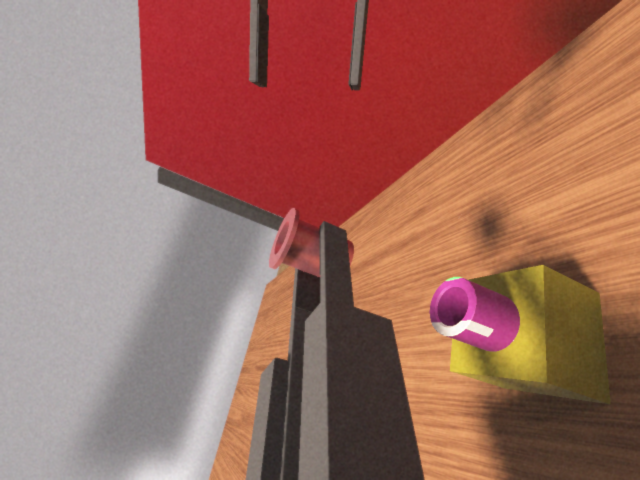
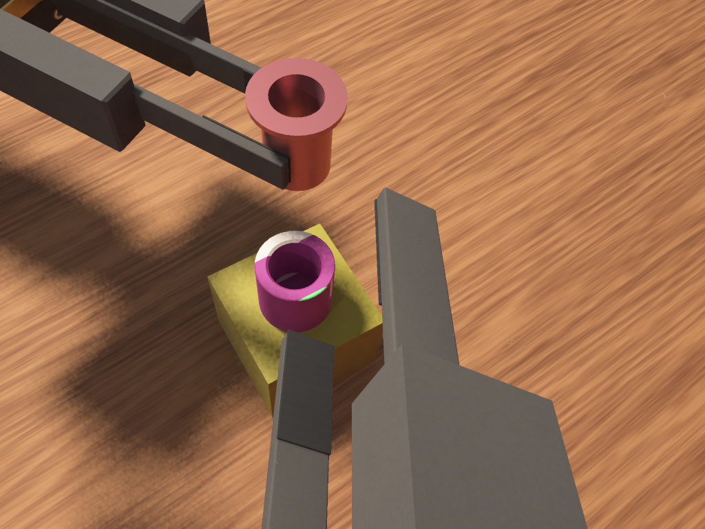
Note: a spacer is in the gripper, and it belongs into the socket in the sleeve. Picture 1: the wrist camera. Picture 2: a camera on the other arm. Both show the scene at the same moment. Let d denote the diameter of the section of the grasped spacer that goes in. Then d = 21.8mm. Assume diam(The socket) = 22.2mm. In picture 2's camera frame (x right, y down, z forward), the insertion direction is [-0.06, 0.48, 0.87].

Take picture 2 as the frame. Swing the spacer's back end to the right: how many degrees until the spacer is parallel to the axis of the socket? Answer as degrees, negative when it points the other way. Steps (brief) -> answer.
Leading end at (297, 163)
30 mm back along its center line: (296, 100)
If it were straight, that would be at (296, 100)
The difference has a component of 0.0 px to the left
At about 3.46 px/mm, that's 0.0 / 3.46 = 0.0 mm
Its back end leans asin(0.0 / 30) = 0° that way
So: 0
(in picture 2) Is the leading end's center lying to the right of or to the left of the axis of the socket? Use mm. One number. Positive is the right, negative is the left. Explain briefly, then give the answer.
Leading end at (297, 163), socket at (295, 264)
Gap along the axis ≈ 68.8 mm
Pushed straight in, it lands at (298, 265)
Its miss has a component of 3.4 px to the right
Scale that way ≈ 2.43 px/mm
Offset = 3.4 / 2.43 = 1.4 mm
So: 1.4
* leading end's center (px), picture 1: (342, 261)
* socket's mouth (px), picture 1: (450, 305)
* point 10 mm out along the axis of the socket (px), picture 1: (436, 299)
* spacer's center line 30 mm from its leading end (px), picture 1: (285, 239)
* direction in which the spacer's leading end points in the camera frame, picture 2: [-0.06, 0.48, 0.87]
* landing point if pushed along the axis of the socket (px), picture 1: (449, 304)
